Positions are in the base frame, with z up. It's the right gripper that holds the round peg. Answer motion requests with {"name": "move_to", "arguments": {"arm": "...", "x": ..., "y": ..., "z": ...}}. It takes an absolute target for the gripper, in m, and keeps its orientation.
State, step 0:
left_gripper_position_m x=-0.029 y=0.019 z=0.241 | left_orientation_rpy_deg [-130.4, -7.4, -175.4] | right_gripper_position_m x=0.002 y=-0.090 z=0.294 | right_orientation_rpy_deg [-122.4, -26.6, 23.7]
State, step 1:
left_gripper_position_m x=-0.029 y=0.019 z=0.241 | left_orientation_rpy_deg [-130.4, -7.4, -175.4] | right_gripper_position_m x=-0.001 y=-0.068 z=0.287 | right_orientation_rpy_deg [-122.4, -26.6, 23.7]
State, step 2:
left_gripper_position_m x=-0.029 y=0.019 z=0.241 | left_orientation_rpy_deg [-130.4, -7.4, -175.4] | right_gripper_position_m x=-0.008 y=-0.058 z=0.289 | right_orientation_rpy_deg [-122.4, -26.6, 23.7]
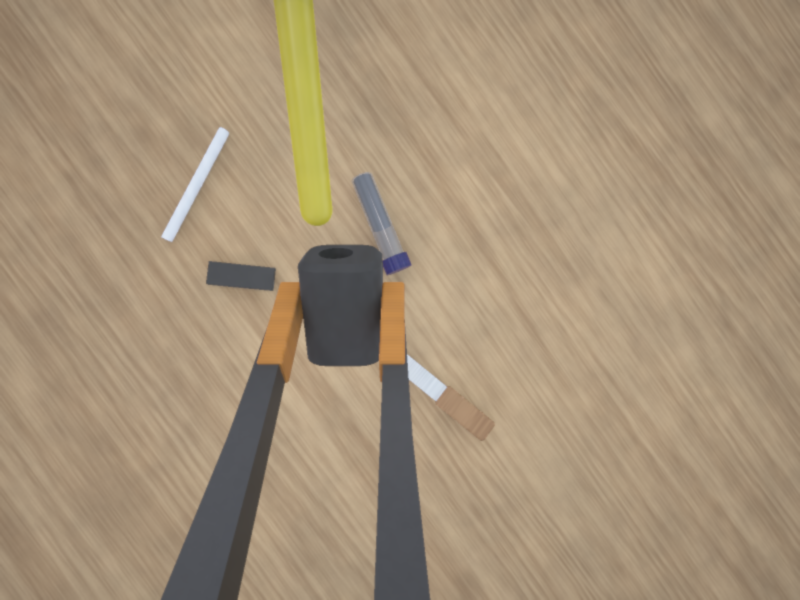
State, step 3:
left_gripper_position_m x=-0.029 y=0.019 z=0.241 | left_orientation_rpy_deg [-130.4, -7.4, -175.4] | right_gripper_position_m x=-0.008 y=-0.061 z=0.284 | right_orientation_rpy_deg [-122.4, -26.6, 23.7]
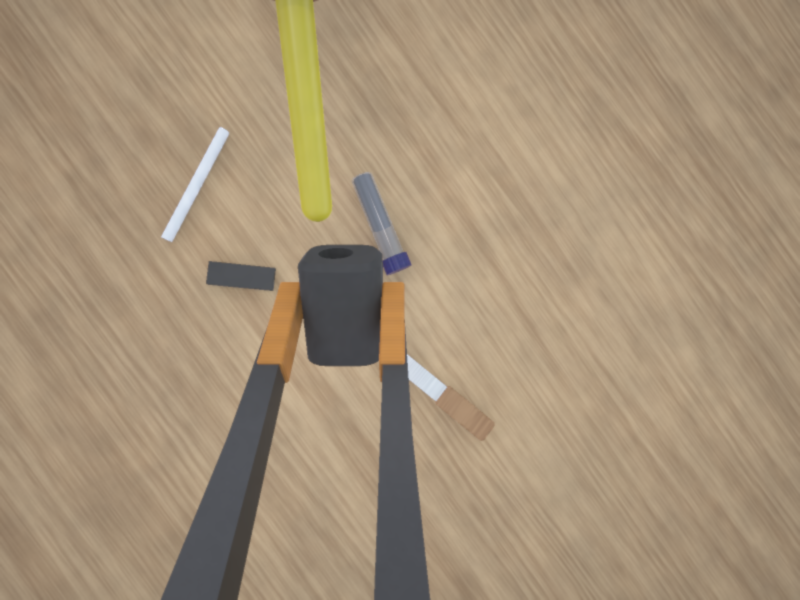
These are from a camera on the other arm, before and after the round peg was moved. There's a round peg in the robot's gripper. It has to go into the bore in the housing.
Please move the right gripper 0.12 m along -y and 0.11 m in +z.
{"name": "move_to", "arguments": {"arm": "right", "x": -0.008, "y": -0.181, "z": 0.394}}
